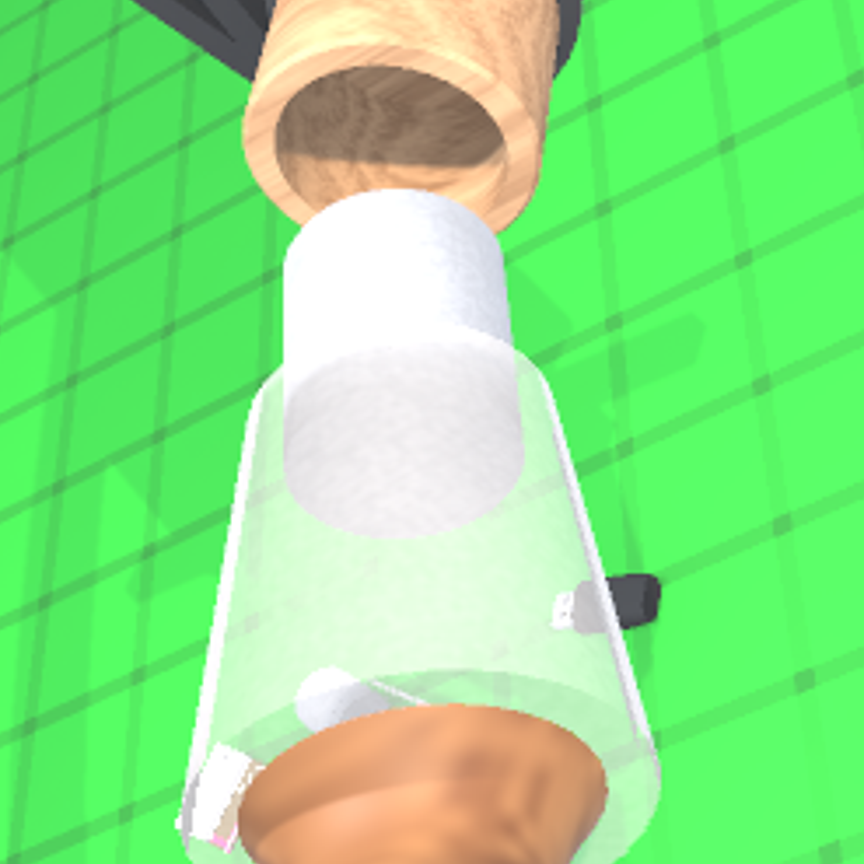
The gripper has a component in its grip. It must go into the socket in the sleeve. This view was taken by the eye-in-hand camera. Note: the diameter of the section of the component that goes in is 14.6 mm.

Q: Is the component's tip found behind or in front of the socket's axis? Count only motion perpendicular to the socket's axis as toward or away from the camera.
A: behind
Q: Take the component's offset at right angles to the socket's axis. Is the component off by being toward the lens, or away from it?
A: Away from the lens, 4.2 mm.
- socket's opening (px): (391, 155)
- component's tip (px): (394, 264)
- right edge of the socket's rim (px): (507, 178)
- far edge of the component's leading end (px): (380, 336)
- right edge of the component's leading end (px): (495, 271)
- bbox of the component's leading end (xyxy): [289, 189, 497, 336]
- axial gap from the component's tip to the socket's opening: 0.0060 m
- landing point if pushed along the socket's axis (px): (405, 203)
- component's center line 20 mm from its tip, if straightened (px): (348, 499)
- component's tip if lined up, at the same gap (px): (379, 216)
